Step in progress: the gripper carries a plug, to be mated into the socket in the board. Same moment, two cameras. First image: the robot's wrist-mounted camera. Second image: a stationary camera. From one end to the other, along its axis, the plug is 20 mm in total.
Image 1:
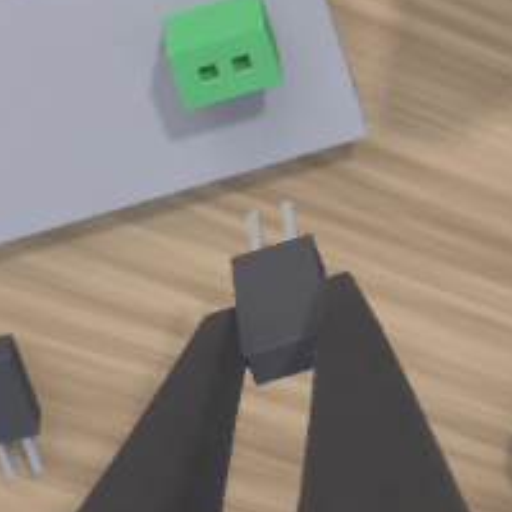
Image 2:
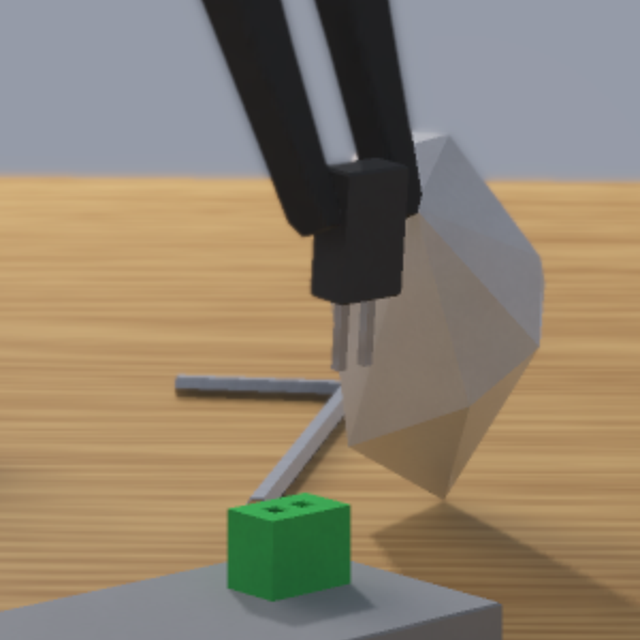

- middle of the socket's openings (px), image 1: (225, 69)
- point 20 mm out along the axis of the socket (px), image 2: (289, 310)
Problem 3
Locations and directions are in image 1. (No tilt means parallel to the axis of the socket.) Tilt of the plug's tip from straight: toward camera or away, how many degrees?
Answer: Toward, 4.9°
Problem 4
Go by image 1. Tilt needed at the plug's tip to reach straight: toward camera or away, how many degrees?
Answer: Away, 4.9°
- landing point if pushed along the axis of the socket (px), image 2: (350, 518)
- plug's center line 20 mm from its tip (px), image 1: (291, 357)
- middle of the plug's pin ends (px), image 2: (351, 367)
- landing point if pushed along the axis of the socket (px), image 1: (258, 125)
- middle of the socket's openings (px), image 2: (289, 506)
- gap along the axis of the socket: 15.2 mm
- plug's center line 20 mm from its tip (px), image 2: (363, 167)
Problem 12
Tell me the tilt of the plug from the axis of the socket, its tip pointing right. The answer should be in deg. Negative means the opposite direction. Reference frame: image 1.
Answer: -0.5
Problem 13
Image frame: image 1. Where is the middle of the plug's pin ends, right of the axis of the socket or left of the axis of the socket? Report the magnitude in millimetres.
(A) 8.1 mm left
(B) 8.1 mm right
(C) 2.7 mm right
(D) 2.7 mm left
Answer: C
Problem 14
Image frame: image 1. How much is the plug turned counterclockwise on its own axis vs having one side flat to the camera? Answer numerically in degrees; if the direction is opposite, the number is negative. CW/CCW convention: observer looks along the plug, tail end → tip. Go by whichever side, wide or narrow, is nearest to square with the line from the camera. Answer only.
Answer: 11.1
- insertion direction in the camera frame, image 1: [-0.12, -0.49, 0.86]
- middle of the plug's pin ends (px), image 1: (270, 210)
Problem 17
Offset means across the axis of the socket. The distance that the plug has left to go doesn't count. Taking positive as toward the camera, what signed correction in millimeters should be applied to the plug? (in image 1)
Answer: +7.3 mm
